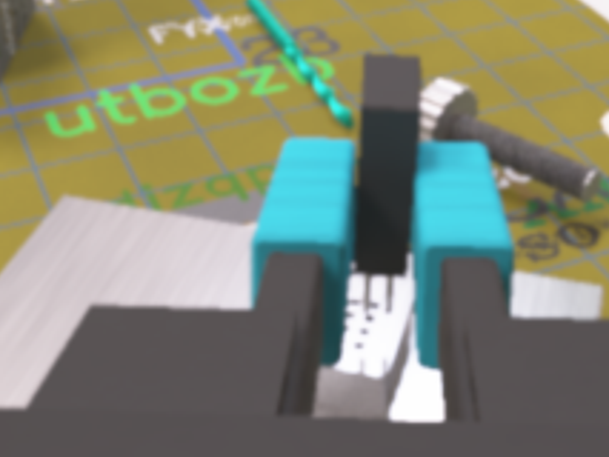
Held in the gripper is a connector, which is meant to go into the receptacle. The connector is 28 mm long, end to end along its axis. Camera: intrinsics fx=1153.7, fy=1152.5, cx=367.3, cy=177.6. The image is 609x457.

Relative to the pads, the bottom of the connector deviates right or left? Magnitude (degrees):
2 degrees left
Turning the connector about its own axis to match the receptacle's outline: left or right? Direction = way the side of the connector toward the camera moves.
Left
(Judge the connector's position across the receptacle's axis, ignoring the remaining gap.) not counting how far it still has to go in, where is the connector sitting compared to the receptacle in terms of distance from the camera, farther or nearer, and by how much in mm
nearer, 3.7 mm
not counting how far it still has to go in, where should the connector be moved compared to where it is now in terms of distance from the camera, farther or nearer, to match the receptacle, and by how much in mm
farther, 3.7 mm
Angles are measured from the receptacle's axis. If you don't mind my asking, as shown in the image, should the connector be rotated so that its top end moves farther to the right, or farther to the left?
Its top end should move 2° farther to the left.
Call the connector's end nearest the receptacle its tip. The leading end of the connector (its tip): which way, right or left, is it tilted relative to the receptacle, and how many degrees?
Left, 2°
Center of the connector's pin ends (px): (377, 289)
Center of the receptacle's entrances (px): (357, 323)
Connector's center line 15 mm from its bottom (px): (384, 185)
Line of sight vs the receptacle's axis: 48 degrees
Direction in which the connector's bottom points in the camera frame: [-0.05, 0.82, 0.57]
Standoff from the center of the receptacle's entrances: 8.7 mm
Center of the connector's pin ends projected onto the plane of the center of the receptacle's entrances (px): (376, 344)
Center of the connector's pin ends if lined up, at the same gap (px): (357, 269)
